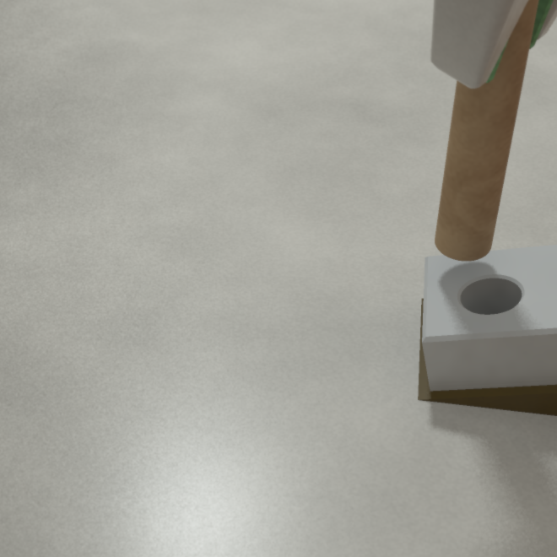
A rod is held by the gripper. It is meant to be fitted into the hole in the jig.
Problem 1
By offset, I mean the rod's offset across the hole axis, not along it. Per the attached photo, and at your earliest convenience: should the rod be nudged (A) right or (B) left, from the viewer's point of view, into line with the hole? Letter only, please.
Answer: A

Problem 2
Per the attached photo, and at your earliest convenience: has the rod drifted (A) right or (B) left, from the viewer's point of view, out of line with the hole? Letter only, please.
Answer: B

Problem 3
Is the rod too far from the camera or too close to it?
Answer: Too far from the camera, by 9.9 mm.

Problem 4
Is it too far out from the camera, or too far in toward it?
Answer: Too far out from the camera, 9.9 mm.

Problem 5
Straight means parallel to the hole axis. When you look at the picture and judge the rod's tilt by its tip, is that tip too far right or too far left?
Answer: The tip is too far left.

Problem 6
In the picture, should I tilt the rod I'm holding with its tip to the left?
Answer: No

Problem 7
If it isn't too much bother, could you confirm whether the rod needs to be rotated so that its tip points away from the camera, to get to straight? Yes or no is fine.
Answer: No
